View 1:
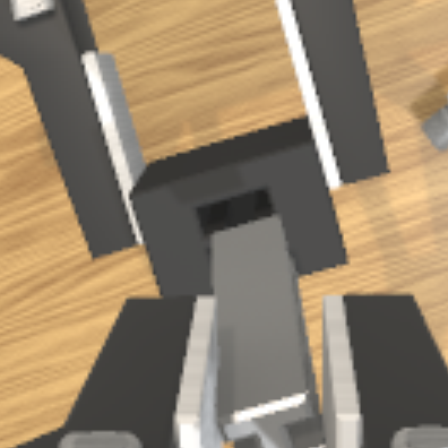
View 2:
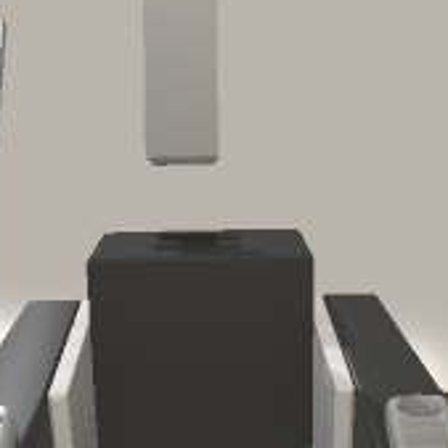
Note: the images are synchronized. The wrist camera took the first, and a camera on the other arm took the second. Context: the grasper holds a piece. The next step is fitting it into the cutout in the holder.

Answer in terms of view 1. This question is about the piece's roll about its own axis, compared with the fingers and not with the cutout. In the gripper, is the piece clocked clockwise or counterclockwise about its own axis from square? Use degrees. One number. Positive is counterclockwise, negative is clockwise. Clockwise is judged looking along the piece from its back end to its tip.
15.5
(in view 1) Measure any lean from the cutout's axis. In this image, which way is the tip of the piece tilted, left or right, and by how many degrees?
Left, 2.5 degrees
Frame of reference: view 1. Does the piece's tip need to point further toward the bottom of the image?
Yes
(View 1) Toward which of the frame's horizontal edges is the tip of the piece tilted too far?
Toward the top edge
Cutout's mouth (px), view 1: (240, 232)
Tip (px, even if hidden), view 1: (255, 252)
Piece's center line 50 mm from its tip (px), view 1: (270, 408)
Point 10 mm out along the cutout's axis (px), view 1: (239, 246)
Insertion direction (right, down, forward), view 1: [-0.09, -0.34, 0.93]
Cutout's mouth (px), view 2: (199, 241)
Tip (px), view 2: (183, 163)
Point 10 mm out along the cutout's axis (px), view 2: (198, 175)
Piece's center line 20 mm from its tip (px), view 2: (181, 32)
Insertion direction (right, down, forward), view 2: [0.00, 0.95, 0.32]
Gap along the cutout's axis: 12 mm
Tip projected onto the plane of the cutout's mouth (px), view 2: (184, 240)
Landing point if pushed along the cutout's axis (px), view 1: (256, 236)
